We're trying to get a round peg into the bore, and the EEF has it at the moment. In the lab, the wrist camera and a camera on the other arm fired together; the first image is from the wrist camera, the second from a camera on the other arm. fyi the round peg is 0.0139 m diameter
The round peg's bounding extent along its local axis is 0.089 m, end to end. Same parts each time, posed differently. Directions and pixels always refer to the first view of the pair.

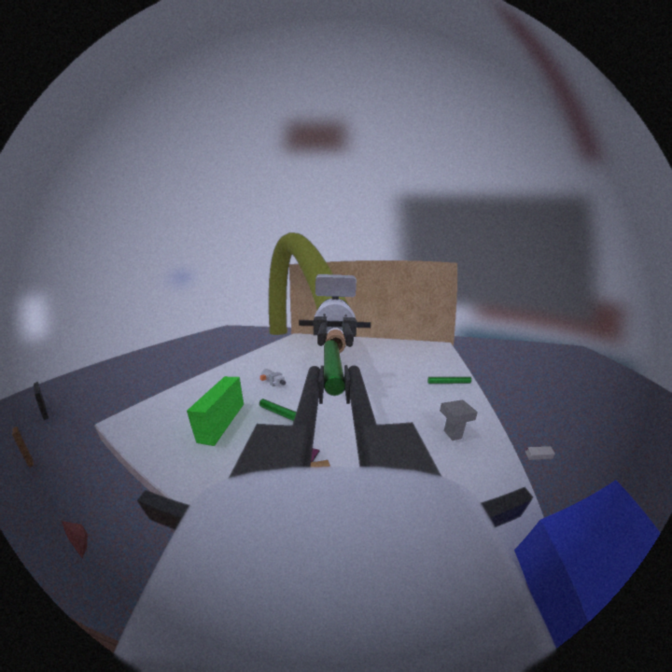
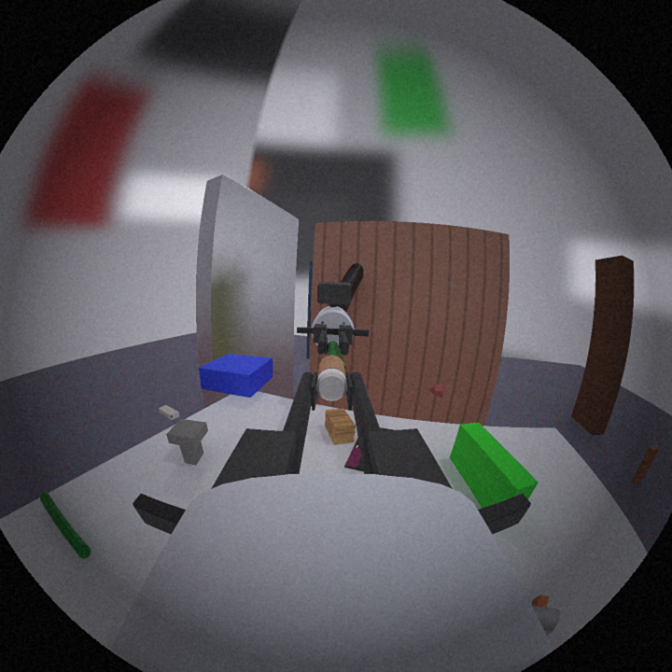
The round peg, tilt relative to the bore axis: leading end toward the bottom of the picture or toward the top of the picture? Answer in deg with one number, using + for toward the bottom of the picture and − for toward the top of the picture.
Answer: -2
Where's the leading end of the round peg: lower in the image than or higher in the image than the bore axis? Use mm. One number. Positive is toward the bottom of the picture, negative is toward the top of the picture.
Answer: +1

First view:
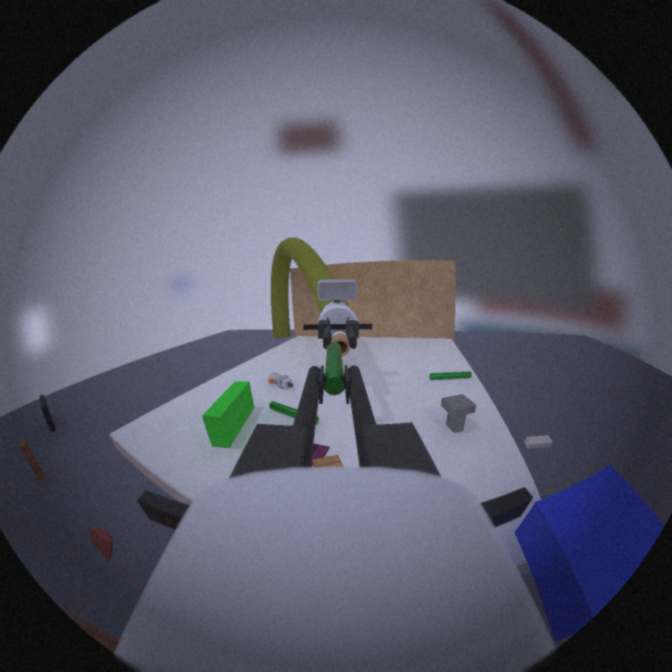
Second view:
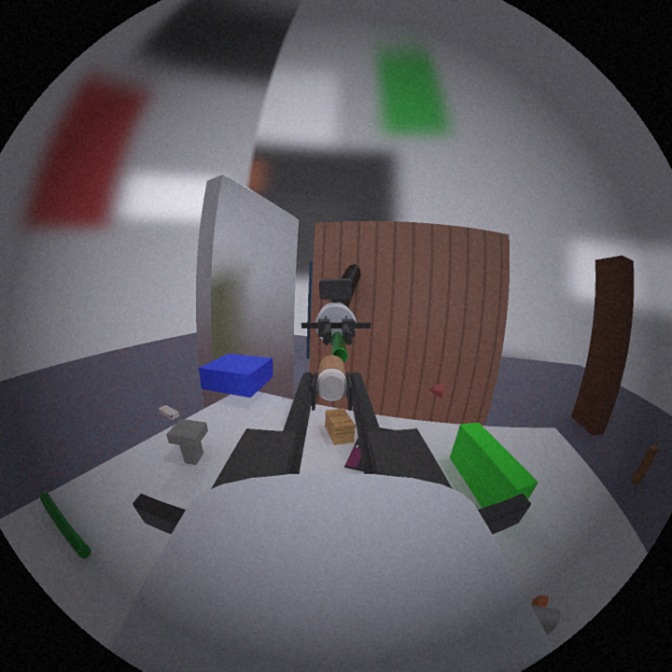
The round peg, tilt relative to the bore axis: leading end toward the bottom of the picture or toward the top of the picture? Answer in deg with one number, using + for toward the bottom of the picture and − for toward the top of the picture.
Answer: 0
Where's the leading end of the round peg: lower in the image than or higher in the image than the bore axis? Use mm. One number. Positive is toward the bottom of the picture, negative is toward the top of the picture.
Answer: -4

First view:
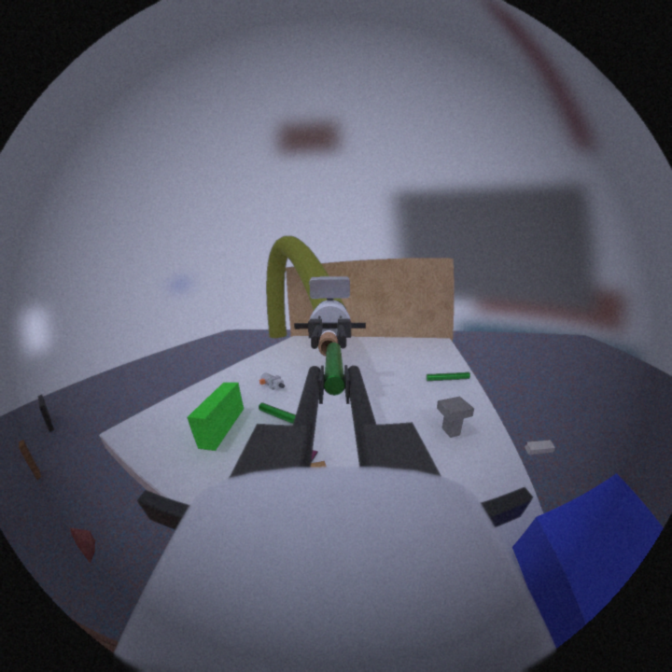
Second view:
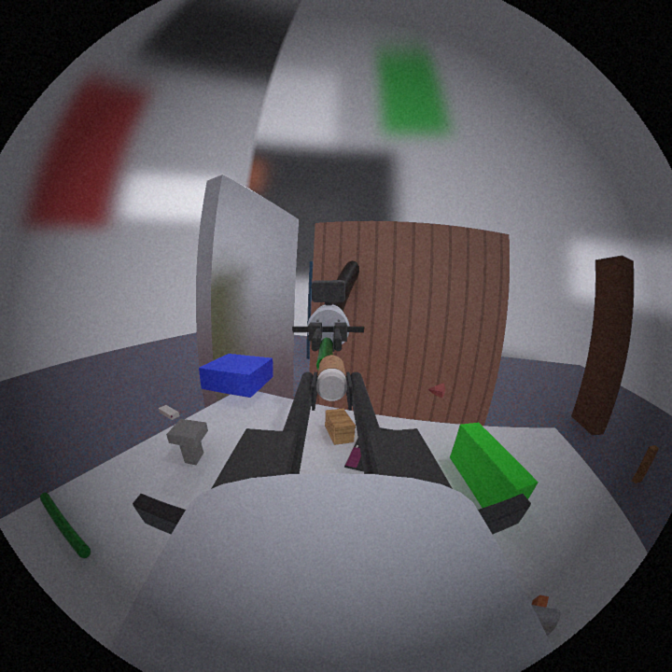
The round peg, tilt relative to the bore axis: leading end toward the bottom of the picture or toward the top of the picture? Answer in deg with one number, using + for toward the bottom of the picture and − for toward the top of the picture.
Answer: 0
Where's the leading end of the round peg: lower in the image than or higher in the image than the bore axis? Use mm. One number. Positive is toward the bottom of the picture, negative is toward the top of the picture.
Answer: 0
